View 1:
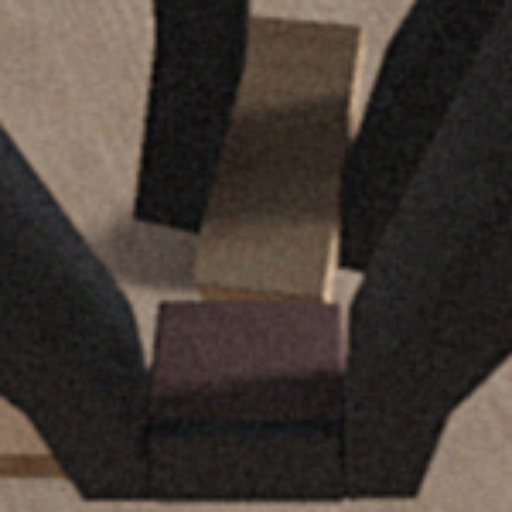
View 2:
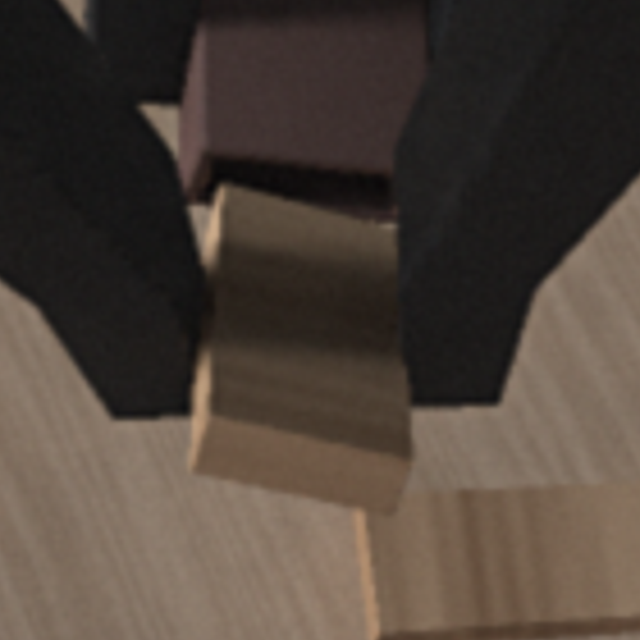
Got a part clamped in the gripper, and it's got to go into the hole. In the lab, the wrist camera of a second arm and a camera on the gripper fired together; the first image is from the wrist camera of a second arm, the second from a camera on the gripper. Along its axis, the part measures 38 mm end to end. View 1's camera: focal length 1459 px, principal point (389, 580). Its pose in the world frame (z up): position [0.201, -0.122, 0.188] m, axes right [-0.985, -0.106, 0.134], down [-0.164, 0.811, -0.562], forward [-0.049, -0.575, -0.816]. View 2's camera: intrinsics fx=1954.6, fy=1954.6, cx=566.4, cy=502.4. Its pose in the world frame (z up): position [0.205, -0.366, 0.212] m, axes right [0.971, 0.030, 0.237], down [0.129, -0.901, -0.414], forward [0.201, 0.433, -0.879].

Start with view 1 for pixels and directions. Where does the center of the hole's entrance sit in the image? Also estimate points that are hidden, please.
(251, 337)
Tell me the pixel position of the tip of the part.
(261, 298)
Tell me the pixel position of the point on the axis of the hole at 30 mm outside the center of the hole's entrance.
(257, 203)
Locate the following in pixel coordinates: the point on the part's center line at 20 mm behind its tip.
(282, 155)
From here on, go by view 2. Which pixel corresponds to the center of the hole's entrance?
(307, 189)
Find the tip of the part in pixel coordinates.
(301, 232)
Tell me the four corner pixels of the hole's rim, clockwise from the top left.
(217, 161), (412, 181), (391, 216), (202, 198)
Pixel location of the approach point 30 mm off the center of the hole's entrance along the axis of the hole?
(315, 477)
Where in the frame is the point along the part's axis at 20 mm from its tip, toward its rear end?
(301, 346)
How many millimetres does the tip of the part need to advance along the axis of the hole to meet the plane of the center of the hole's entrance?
5.6 mm
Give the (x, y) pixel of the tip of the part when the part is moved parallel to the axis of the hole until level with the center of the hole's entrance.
(299, 180)
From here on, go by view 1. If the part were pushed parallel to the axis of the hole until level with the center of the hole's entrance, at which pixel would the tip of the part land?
(260, 326)
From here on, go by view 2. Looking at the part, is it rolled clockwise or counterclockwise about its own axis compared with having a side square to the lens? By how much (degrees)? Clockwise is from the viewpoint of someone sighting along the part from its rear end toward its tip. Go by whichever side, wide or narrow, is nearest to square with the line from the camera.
16 degrees clockwise
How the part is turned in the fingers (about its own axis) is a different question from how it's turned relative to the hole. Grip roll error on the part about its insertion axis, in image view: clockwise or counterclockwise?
clockwise
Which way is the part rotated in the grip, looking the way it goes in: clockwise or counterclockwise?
clockwise
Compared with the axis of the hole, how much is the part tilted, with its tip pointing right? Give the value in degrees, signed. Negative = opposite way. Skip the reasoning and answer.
1
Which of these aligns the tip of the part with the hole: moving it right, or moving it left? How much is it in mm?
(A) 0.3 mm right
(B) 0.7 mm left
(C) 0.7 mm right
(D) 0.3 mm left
C
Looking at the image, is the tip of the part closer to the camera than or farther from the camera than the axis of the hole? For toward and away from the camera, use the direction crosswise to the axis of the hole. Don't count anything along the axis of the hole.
closer
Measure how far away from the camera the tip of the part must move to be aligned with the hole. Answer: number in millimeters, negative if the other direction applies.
2.1
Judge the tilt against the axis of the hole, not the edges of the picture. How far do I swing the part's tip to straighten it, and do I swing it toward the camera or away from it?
34°, toward the camera
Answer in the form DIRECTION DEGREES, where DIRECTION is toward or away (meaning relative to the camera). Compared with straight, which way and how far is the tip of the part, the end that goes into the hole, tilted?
away 34
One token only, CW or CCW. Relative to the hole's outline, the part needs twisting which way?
CCW
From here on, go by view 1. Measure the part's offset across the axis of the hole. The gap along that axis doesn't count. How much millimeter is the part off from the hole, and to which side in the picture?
1.1 mm to the right
